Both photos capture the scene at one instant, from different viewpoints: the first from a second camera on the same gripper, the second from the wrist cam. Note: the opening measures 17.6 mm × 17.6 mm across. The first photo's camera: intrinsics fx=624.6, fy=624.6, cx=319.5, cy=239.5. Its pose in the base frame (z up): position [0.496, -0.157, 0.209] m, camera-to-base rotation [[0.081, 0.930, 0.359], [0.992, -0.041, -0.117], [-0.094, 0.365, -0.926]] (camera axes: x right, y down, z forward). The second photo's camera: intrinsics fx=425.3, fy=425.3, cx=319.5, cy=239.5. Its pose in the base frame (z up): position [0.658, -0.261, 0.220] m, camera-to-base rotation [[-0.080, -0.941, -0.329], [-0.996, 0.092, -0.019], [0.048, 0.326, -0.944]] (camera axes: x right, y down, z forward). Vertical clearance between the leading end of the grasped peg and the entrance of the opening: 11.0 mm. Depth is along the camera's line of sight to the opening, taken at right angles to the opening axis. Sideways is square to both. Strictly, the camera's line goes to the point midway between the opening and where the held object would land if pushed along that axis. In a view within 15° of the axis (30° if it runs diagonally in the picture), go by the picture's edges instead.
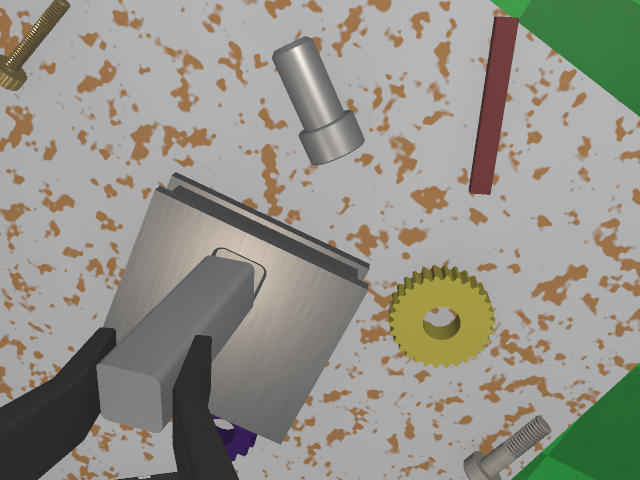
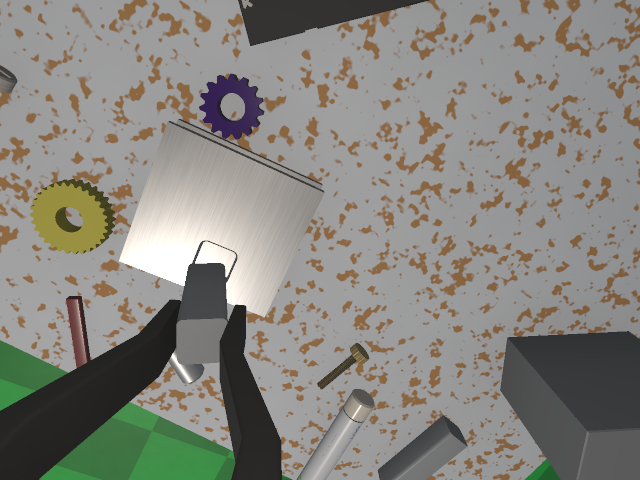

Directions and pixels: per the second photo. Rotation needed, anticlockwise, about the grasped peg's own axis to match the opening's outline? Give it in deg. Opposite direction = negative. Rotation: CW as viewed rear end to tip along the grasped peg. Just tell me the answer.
-21
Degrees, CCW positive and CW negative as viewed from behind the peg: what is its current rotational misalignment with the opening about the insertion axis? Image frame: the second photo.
21°
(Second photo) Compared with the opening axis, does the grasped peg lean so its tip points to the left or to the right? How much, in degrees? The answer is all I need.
8 degrees left
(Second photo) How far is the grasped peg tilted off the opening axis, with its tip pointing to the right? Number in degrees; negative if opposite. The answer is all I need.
-8
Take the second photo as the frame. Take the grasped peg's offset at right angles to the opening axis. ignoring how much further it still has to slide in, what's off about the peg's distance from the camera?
it's too far
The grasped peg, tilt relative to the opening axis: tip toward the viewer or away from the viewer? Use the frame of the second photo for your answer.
Away
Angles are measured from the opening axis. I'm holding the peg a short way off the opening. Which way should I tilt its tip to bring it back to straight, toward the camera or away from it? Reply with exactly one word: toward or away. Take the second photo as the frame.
toward
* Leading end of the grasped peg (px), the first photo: (229, 282)
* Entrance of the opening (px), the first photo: (232, 280)
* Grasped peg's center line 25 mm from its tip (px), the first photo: (194, 323)
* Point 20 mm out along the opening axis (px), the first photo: (217, 307)
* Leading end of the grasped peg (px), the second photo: (206, 280)
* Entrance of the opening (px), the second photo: (214, 262)
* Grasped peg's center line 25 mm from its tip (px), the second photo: (205, 301)
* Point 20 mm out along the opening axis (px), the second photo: (205, 279)
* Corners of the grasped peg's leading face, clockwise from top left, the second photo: (187, 263), (225, 263), (224, 296), (188, 297)
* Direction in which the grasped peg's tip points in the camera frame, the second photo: [-0.23, -0.27, 0.94]
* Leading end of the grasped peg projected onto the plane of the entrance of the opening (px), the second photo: (211, 271)
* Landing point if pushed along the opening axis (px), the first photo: (236, 268)
